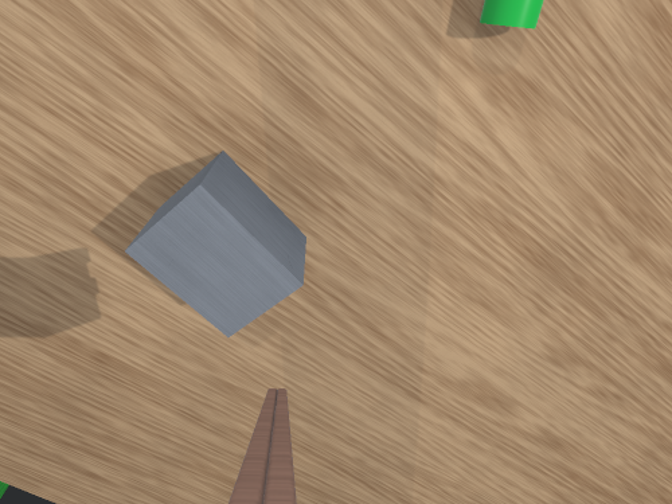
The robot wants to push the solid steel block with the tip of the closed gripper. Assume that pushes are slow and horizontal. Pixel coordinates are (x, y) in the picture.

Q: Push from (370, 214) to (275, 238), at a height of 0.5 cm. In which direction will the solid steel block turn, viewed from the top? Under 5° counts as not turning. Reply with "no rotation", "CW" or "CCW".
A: CW
